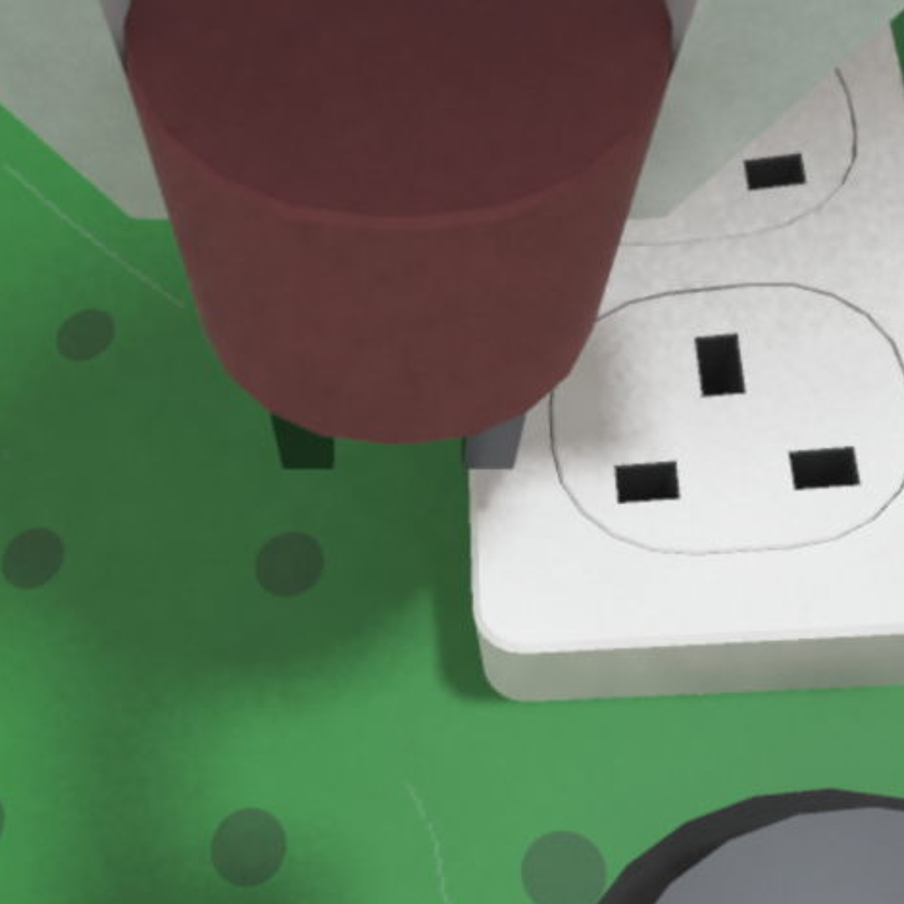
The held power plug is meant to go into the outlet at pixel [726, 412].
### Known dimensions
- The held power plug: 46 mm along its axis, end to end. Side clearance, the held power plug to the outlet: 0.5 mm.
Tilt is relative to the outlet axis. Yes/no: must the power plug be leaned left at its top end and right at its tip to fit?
yes
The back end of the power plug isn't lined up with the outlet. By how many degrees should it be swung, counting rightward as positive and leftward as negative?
-9°
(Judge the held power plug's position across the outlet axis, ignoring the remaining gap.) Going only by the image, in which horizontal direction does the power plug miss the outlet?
Leftward
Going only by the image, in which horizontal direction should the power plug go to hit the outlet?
Rightward
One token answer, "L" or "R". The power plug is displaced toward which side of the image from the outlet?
L
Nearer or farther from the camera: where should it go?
farther
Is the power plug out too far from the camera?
No
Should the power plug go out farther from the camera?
Yes
